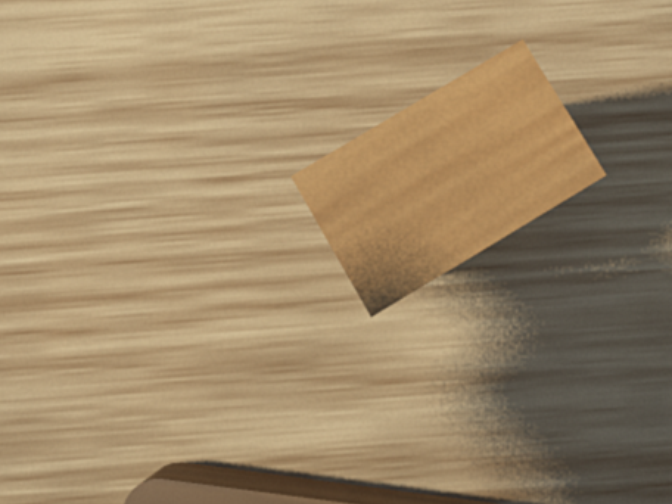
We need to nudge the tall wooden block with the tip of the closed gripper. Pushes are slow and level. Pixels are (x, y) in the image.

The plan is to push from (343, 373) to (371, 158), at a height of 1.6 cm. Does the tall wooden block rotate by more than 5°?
Yes.
